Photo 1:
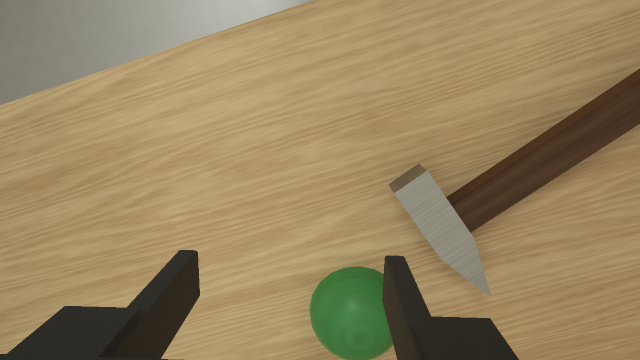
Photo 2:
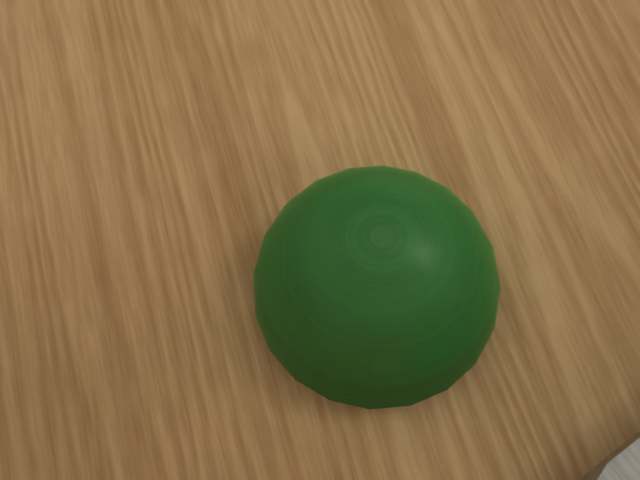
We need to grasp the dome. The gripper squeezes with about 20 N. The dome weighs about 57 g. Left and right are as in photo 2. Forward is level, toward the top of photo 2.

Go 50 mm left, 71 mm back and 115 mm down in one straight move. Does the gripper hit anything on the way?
No.
